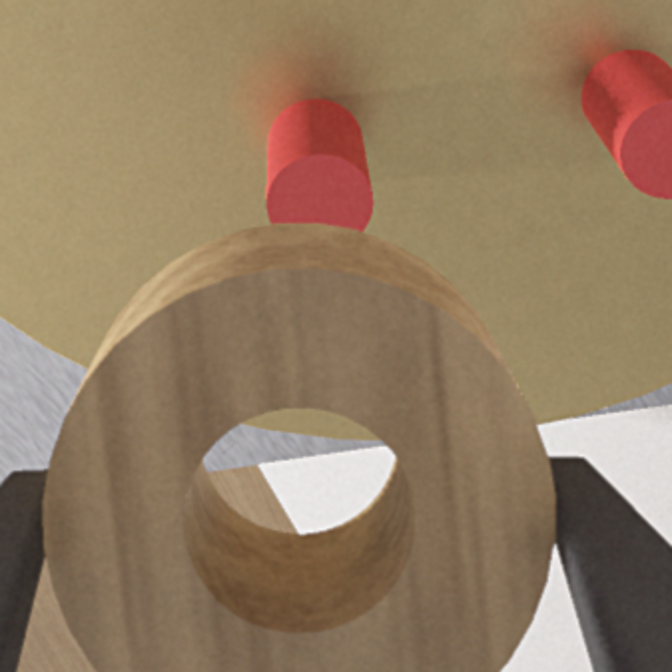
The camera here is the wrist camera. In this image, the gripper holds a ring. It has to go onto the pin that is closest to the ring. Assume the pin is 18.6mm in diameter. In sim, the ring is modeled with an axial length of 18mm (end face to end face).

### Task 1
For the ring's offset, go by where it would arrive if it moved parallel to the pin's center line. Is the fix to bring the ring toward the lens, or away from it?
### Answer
Away from the lens, 10.9 mm.
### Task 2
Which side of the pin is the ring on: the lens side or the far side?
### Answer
the lens side
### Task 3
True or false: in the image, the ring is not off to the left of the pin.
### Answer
False
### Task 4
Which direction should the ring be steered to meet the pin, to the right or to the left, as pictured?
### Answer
It should be steered to the right.
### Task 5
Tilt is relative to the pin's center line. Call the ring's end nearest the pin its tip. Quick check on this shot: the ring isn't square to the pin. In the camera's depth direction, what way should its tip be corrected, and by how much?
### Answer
Toward the camera, 14.3°
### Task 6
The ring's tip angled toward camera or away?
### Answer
away
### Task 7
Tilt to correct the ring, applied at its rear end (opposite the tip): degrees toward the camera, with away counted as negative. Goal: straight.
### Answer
-14.3°
